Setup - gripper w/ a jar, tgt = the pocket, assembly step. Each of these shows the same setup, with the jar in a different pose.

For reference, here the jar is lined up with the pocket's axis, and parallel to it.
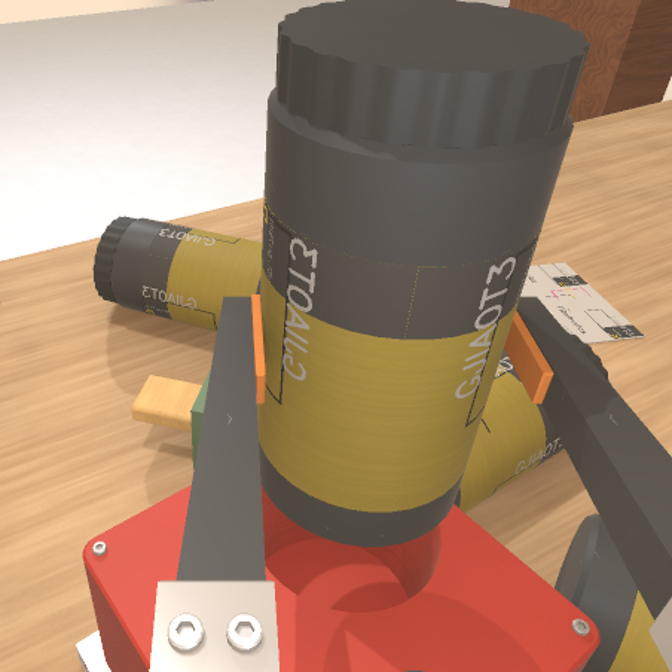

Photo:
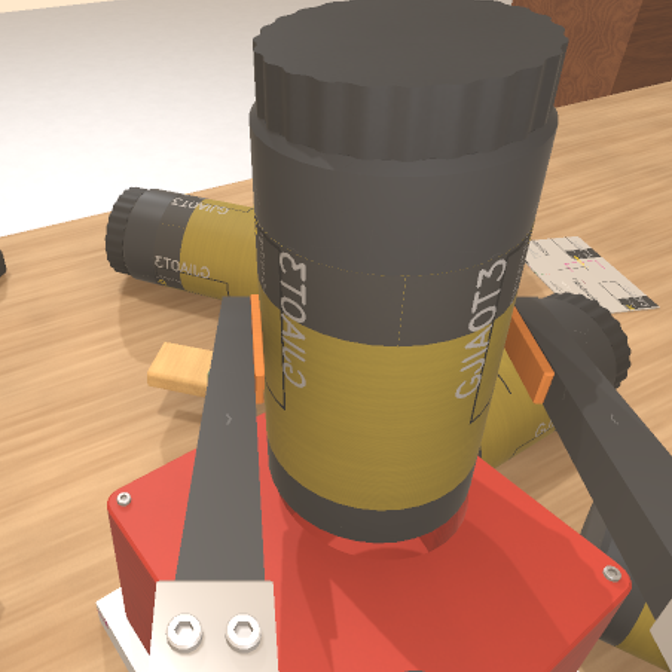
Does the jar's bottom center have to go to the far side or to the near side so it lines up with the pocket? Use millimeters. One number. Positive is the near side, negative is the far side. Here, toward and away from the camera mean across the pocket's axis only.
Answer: -6.6
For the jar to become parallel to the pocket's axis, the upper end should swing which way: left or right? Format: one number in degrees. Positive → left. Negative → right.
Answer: -4
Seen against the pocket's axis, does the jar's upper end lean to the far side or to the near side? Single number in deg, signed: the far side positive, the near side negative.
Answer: -3
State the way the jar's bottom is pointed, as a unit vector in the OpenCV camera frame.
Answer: [0.07, 0.78, 0.62]

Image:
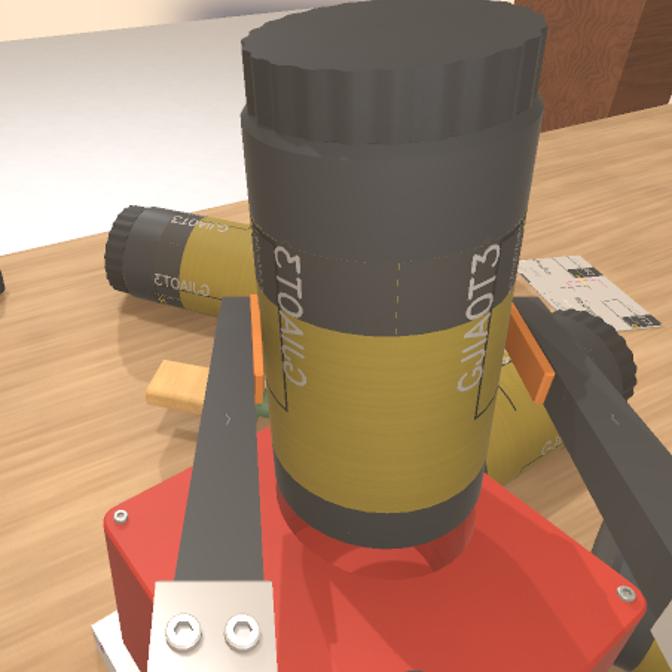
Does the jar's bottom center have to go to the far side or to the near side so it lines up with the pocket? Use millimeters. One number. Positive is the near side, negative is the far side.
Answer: -3.1
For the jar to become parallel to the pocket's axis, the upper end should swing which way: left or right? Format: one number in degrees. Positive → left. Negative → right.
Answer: -6
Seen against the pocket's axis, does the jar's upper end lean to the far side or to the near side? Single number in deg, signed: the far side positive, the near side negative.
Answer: -2
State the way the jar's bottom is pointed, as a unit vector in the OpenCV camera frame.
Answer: [0.11, 0.82, 0.57]

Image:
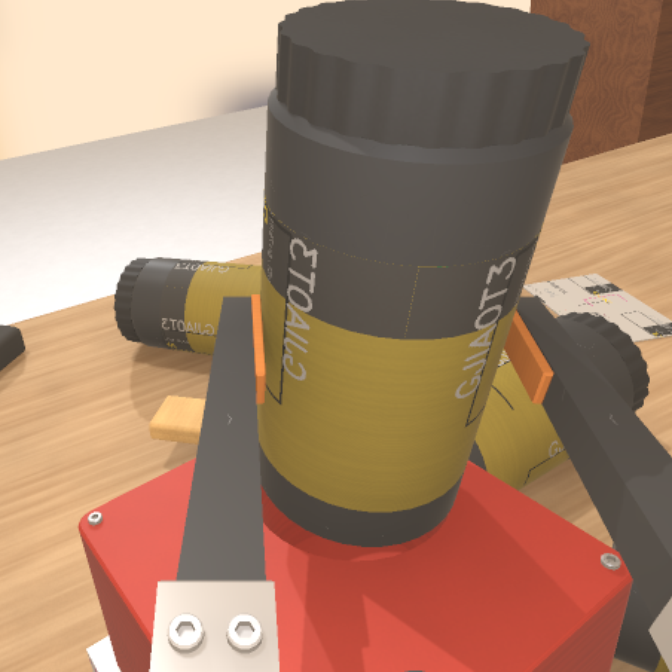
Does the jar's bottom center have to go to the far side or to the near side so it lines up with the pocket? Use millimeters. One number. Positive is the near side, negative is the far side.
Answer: -2.0
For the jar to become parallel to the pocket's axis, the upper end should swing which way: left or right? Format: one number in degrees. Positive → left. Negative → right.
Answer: +7
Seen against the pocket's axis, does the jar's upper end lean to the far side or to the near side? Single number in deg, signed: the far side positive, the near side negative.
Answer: -8
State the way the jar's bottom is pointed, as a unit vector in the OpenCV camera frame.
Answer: [0.00, 0.80, 0.59]

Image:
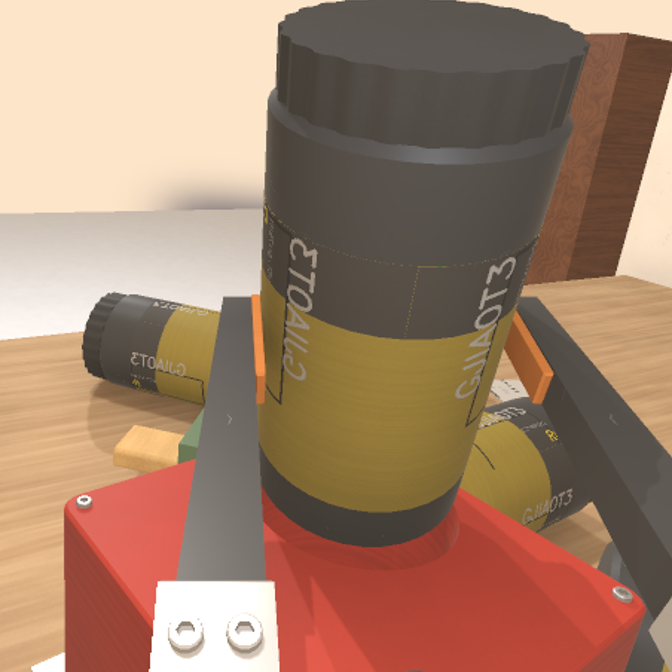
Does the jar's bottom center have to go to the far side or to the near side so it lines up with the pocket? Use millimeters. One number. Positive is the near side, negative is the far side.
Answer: +3.9
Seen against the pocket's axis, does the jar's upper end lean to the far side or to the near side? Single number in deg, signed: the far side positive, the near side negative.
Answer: -18
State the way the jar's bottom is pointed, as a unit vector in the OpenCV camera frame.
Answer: [0.00, 0.80, 0.59]

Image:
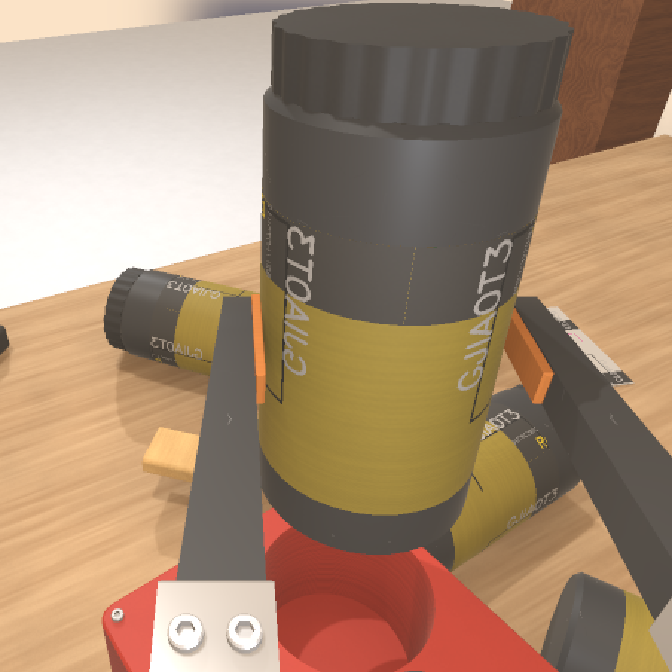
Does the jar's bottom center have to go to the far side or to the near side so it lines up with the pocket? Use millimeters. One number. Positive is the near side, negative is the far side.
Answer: -2.0
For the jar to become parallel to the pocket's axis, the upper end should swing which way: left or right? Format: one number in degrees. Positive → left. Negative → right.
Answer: -2
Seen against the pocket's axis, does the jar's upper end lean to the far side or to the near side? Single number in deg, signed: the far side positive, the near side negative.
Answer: +3
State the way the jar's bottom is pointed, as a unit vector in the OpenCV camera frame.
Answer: [0.01, 0.85, 0.53]

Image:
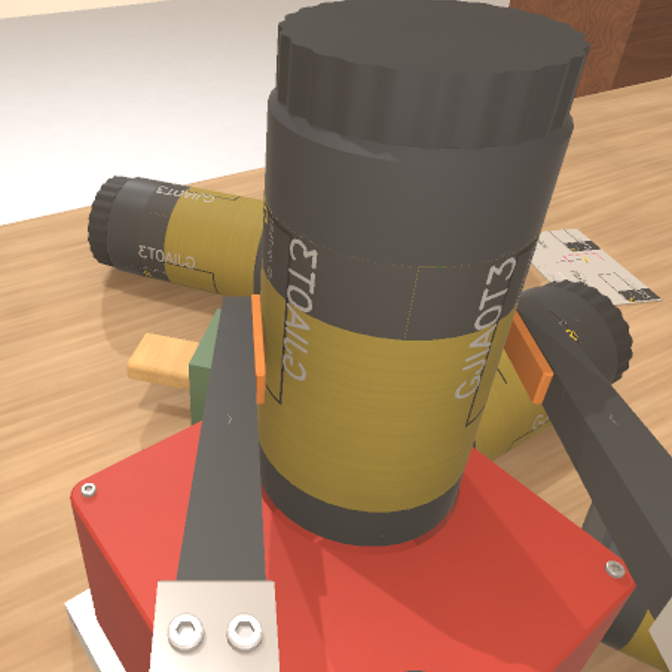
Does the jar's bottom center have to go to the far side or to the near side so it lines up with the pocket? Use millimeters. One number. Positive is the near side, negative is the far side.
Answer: +0.1
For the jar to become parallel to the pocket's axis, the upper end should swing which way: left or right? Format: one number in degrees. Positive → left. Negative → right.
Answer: 0
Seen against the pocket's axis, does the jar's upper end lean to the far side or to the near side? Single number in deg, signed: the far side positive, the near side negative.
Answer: 0
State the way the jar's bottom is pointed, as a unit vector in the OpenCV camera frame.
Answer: [0.00, 0.80, 0.60]

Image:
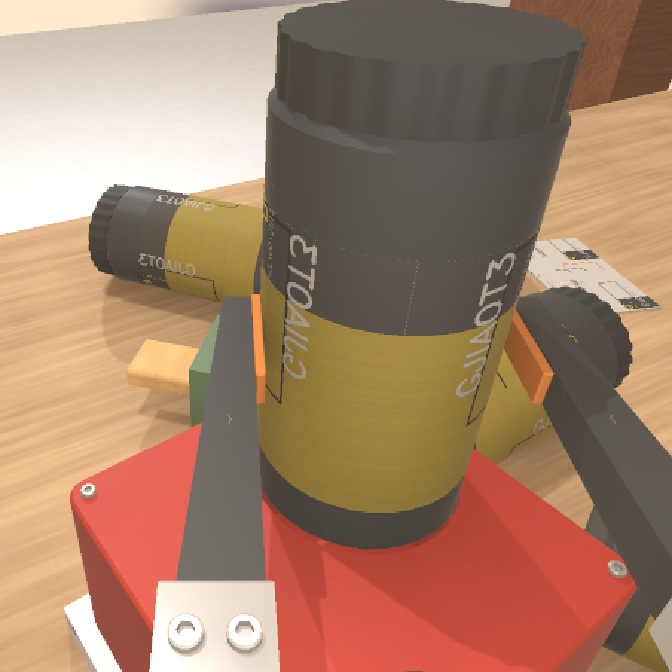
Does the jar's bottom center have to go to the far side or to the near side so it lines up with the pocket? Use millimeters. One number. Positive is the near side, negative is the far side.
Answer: -0.7
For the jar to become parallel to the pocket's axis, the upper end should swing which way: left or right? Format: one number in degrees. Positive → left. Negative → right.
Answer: 0
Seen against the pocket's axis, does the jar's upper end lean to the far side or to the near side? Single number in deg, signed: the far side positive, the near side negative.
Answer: 0
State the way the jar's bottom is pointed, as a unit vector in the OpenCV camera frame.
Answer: [0.00, 0.82, 0.58]
